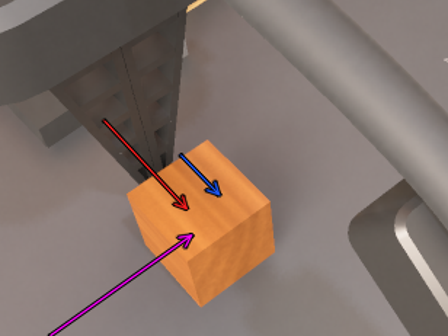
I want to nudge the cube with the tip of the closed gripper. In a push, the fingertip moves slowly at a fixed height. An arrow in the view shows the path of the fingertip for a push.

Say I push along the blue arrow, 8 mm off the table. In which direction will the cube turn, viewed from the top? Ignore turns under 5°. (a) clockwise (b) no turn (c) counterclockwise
a
